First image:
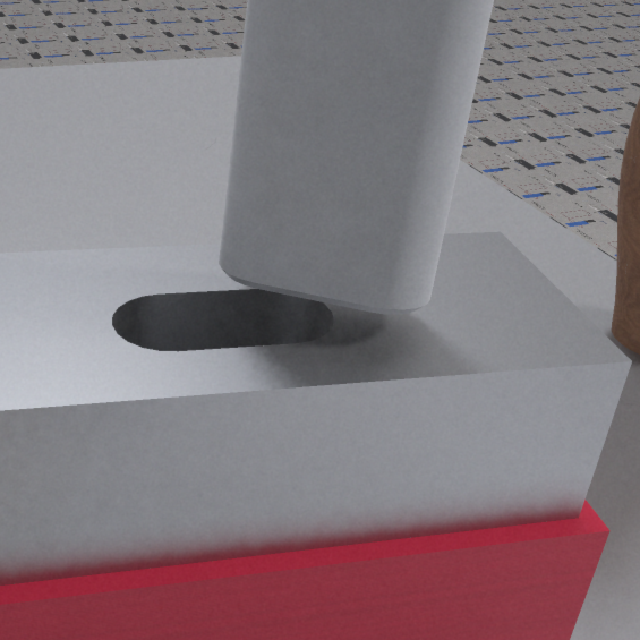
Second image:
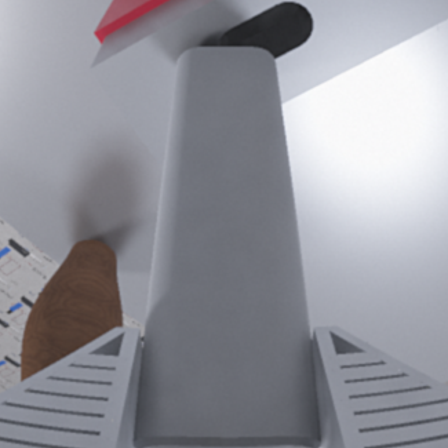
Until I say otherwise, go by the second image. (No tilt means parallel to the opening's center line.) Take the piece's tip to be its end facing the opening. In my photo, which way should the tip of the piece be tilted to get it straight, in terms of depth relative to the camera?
Away from the camera

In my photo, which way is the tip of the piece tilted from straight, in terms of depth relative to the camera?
Toward the camera

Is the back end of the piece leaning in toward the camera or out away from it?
away

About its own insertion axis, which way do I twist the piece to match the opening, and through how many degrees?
Counterclockwise, through 29.9 degrees.

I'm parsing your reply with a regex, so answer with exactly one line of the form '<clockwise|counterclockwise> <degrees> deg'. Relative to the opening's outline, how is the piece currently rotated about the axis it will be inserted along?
clockwise 29.9 deg

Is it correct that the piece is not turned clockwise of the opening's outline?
No

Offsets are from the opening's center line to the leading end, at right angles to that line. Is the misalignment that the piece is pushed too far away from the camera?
Yes

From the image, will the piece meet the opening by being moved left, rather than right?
No

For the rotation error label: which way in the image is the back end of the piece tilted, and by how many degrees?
Left, 1.5°
